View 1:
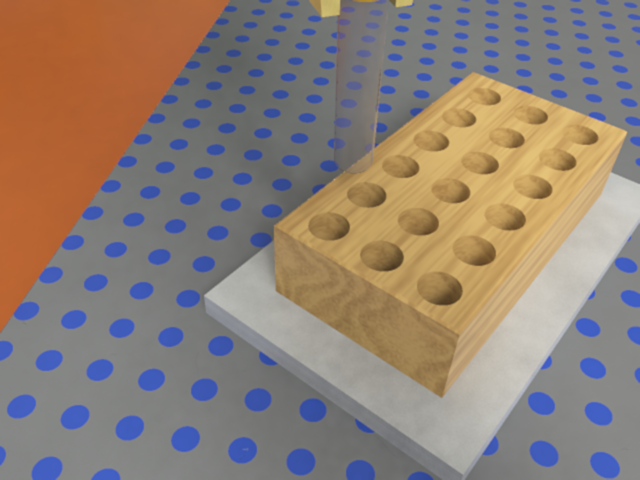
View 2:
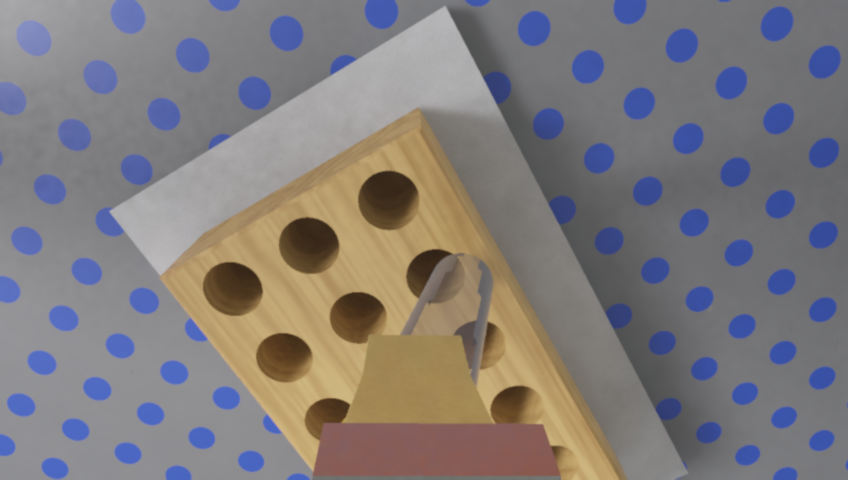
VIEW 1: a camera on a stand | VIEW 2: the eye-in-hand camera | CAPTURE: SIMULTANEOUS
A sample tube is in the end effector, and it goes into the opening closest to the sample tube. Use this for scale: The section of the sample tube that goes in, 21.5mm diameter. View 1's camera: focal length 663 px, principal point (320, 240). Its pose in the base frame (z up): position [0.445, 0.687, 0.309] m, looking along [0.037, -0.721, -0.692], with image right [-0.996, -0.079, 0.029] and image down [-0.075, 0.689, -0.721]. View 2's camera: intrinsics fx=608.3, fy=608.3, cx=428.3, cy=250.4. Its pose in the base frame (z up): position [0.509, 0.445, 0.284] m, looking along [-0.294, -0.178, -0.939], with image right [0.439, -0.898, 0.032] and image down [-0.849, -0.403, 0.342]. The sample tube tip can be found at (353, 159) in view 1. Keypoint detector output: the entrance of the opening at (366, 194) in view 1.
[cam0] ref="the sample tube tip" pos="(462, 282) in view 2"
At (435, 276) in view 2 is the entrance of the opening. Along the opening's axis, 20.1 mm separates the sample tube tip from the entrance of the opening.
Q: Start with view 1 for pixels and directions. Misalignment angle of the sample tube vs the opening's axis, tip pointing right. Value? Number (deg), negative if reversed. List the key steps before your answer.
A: Tip at (353, 159)
50 mm back along its center line: (357, 91)
If it were straight, that would be at (359, 78)
The difference has a component of 0.7 px left
At about 2.04 px/mm, that's 0.7 / 2.04 = 0.3 mm
Its tail end leans asin(0.3 / 50) = 0° that way
So: 0
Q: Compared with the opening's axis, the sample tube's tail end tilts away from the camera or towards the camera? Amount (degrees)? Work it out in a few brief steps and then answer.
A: Tip at (353, 159)
50 mm back along its center line: (357, 91)
If it were straight, that would be at (359, 78)
The difference has a component of 11.1 px towards the camera
At about 1.06 px/mm, that's 11.1 / 1.06 = 10.5 mm
Its tail end leans asin(10.5 / 50) = 12° that way, so its tip points away from the camera
So: towards, 12°
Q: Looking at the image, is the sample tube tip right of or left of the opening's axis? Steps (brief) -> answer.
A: Tip at (353, 159), opening at (366, 194)
Gap along the axis ≈ 20.1 mm
Pushed straight in, it lands at (351, 188)
Its miss has a component of 16.3 px left
Scale that way ≈ 1.77 px/mm
Offset = 16.3 / 1.77 = 9.2 mm
So: left
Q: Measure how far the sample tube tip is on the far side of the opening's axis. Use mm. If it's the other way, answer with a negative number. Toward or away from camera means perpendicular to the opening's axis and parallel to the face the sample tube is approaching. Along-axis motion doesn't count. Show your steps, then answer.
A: View 1: tip at (353, 159), opening at (366, 194)
View 2: tip at (462, 282), opening at (435, 276)
Let g be the gap along the axis, d the offset away from view 1's camera, and s the offset to the right in view 1
s ≈ -9.2 mm
In view 1 it looks 18.4 mm out along the axis: 0.77 g + 0.64 d + 0.01 s = 18.4
In view 2 it looks 9.0 mm across the axis (right is positive): 0.83 d - 0.55 s = 9.0
Solving: g = 20.1 mm, d = 4.7 mm
So: 4.7
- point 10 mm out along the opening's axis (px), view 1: (368, 180)
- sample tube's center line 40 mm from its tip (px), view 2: (448, 323)
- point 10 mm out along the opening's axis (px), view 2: (436, 287)
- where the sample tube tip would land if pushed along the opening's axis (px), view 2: (457, 261)
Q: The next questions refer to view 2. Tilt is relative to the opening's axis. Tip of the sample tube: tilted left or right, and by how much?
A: Right by 9°
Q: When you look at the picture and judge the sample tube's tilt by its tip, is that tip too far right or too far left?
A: The tip is too far right.
